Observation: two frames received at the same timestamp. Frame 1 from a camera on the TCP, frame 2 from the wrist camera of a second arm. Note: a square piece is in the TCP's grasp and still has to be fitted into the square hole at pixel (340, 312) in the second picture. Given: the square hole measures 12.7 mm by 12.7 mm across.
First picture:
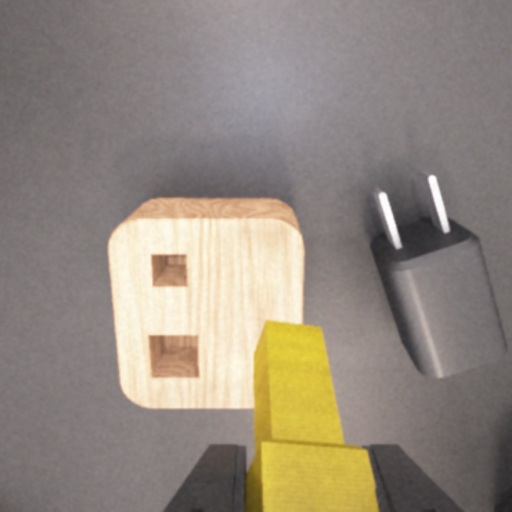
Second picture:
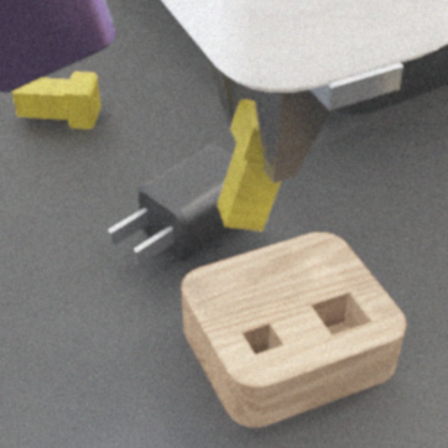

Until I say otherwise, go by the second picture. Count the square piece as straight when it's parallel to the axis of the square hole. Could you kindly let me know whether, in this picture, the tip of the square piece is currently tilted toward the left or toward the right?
The tip is tilted toward the left.

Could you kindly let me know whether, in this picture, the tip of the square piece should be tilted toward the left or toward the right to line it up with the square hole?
The tip should be tilted toward the right.

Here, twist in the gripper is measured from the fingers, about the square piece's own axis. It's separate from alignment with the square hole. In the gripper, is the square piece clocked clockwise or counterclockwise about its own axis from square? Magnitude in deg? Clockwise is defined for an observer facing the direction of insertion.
clockwise, 13.5°

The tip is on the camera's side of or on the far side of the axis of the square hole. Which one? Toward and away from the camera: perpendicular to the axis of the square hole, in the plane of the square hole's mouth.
far side

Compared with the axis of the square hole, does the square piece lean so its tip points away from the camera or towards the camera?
towards

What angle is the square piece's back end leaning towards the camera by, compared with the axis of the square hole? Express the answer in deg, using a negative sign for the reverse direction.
-11.7

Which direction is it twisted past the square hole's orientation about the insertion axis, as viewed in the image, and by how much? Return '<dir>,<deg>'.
clockwise,13.2

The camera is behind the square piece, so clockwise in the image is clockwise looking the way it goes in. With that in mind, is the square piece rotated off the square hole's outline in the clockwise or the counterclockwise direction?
It's rotated off in the clockwise direction.

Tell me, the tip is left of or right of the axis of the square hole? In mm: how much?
left, 30.8 mm

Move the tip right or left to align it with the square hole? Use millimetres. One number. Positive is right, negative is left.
30.8
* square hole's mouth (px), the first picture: [174, 357]
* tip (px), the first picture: [286, 339]
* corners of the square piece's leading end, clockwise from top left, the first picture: [267, 319], [318, 326], [303, 358], [255, 352]
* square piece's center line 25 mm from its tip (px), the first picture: [301, 490]
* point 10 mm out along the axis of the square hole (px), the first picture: [164, 385]
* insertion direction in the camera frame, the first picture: [0.00, -0.22, 0.98]
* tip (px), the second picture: [239, 218]
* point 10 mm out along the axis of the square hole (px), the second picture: [344, 287]
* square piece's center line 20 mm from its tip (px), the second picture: [261, 156]
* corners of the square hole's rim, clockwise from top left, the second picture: [310, 304], [349, 291], [371, 320], [332, 334]
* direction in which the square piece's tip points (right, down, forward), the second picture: [-0.26, 0.75, 0.60]
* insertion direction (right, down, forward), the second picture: [0.02, 0.67, 0.74]
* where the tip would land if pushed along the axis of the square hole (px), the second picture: [238, 268]
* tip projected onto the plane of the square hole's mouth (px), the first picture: [281, 290]

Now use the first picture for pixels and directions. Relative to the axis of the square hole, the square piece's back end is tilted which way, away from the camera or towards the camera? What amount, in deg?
away, 18.1°

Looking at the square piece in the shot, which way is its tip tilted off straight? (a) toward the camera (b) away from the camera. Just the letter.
a

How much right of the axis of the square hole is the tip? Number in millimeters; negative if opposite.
24.5
